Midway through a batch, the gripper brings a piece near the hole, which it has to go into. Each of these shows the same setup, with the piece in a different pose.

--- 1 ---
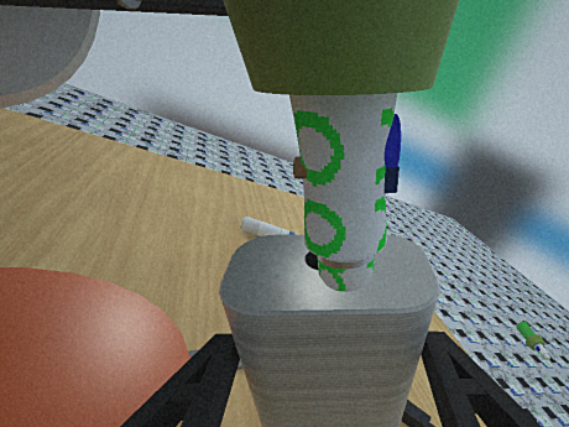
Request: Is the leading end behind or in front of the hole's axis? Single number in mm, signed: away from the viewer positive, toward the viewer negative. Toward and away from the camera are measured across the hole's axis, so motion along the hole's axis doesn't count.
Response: -11
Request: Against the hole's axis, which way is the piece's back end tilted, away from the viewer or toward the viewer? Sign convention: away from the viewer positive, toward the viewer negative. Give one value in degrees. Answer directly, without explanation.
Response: 3.7
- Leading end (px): (346, 278)

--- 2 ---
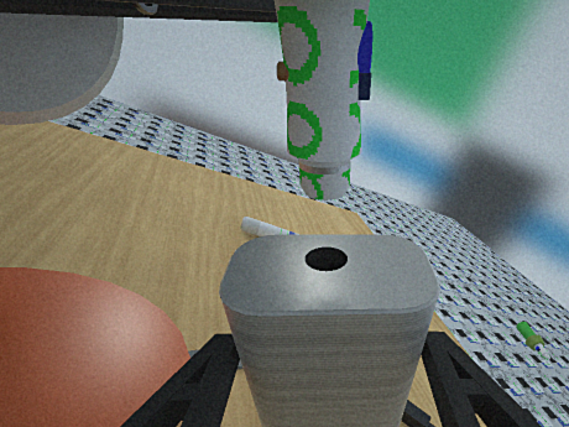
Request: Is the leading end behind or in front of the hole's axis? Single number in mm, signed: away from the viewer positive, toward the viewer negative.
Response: 0
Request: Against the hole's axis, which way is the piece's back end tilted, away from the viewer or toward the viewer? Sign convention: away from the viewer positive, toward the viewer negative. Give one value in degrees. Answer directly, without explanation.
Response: 0.0
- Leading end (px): (325, 191)

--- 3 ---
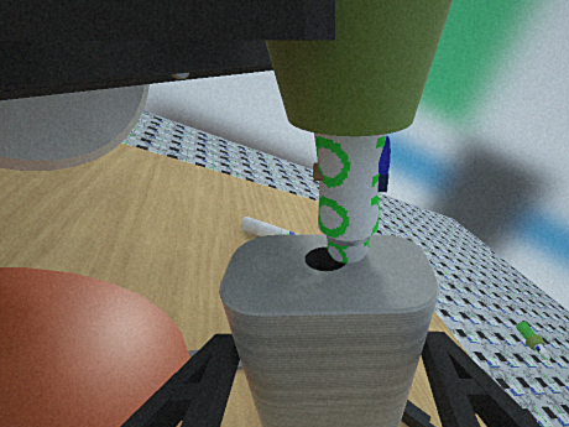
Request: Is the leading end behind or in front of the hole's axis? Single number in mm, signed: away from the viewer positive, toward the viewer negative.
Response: 1
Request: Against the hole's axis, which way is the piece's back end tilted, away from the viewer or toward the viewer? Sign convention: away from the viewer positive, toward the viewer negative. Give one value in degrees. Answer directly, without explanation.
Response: -1.8
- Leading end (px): (347, 252)

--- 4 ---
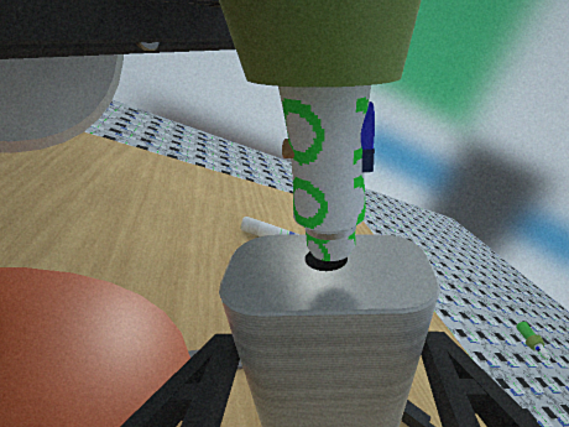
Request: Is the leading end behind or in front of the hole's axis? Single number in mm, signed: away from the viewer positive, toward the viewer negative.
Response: -5
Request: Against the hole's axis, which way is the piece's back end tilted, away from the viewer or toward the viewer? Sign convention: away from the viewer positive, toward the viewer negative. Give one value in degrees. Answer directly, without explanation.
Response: 1.1
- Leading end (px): (331, 249)

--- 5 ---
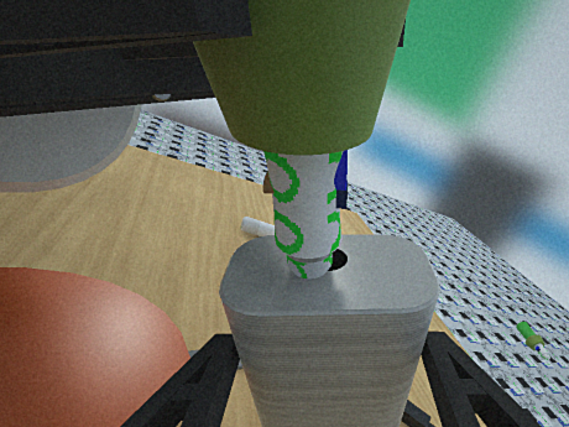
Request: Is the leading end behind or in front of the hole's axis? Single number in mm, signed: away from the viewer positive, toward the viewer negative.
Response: -3
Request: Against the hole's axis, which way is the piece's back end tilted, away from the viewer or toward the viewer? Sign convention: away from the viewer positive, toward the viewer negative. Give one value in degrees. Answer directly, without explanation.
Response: -5.3
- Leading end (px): (310, 266)

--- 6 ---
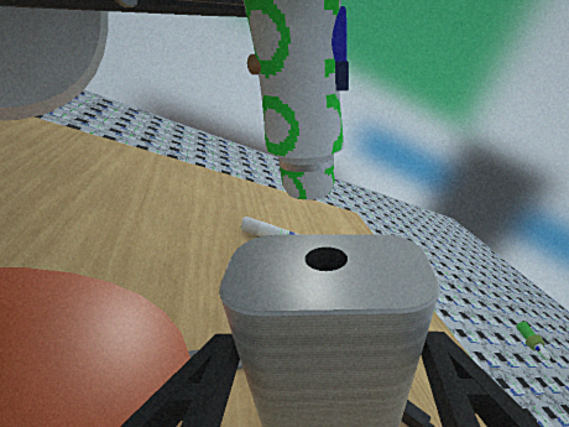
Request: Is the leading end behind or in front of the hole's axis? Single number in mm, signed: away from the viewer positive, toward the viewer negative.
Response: -2
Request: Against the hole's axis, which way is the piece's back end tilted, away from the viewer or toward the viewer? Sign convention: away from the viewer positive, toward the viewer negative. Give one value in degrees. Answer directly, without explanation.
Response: 1.6
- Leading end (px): (309, 191)

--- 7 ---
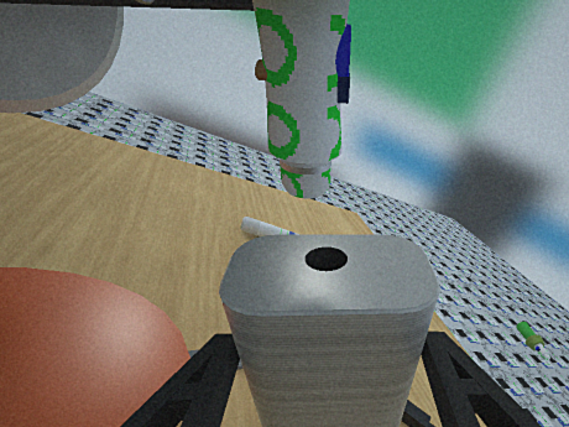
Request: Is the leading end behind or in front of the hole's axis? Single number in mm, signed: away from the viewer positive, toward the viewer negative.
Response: 1
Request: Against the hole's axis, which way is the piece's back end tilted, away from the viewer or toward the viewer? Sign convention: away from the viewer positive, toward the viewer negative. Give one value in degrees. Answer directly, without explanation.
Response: -4.2
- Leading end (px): (306, 188)

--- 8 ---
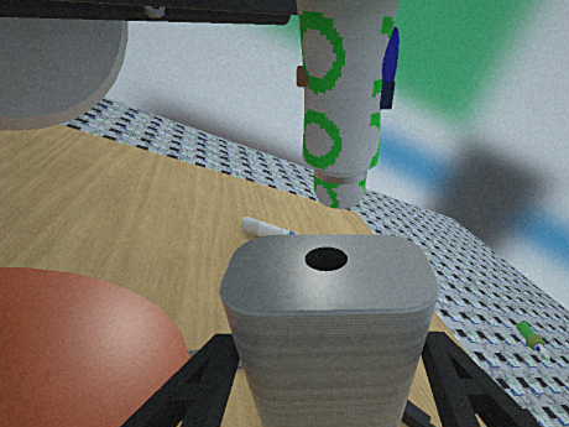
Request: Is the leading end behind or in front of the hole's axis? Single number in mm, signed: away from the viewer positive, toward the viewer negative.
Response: -2
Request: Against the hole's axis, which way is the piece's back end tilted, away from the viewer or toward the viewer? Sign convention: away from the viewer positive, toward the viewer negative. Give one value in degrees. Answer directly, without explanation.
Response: -3.0
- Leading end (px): (339, 198)
